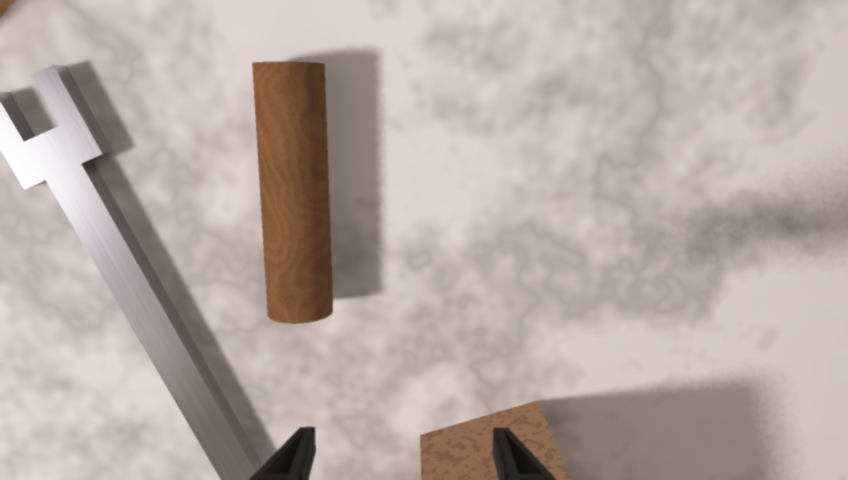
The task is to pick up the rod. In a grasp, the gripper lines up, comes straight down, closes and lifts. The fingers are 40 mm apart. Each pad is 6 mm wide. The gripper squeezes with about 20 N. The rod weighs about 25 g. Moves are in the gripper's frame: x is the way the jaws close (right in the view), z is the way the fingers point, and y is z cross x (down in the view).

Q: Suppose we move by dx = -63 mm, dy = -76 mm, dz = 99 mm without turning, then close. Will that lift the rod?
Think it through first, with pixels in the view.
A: Open fingertips: [172, 89] and [286, 91]
Their height above the table: 6 mm
Way in: a finger hits the rod at [282, 81].
Answer: No.

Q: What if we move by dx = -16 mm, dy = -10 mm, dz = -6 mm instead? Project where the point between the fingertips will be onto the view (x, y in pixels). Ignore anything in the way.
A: [327, 413]

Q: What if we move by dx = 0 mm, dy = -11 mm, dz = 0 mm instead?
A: [405, 395]

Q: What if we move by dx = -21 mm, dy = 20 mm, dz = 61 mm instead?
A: [340, 392]

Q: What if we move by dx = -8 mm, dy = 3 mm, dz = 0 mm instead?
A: [369, 452]
